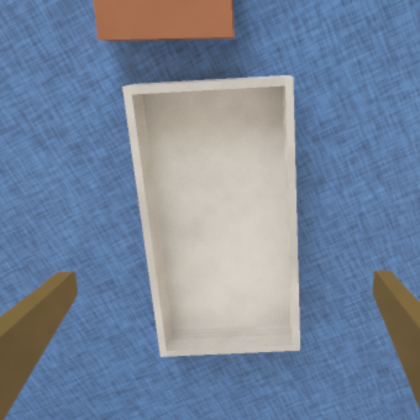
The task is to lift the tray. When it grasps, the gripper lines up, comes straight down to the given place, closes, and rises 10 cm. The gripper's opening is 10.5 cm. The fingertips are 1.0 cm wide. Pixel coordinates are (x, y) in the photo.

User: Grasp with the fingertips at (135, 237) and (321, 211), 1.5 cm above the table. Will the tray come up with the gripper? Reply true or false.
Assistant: true
